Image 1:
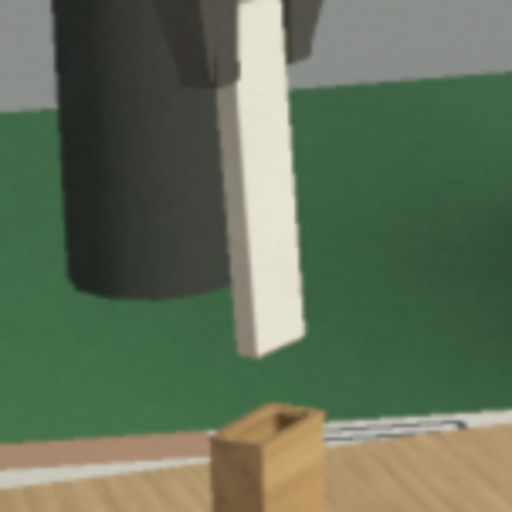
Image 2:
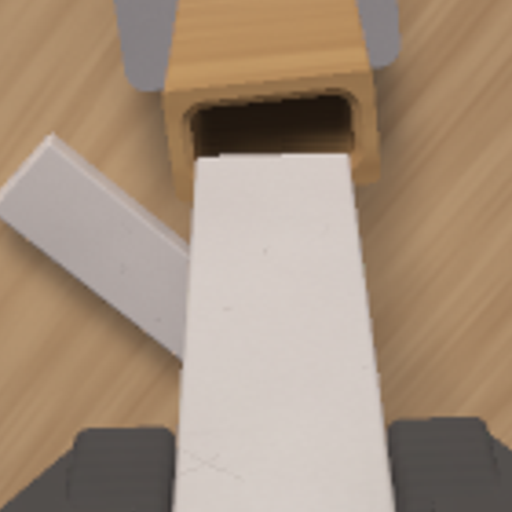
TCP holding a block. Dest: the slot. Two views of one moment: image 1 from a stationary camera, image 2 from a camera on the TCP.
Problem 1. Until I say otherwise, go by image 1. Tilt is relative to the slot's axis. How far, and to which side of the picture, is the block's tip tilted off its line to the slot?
3.0° to the right
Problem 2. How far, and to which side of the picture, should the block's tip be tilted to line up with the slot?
3.0° to the left
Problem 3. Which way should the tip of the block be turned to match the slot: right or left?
Left
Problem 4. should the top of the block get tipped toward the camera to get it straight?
yes
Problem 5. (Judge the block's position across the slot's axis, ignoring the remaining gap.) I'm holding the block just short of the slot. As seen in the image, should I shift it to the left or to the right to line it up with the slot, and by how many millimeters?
To the left, 1.2 mm
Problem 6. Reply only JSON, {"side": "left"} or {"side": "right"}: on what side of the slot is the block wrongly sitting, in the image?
{"side": "right"}
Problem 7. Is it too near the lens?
Yes
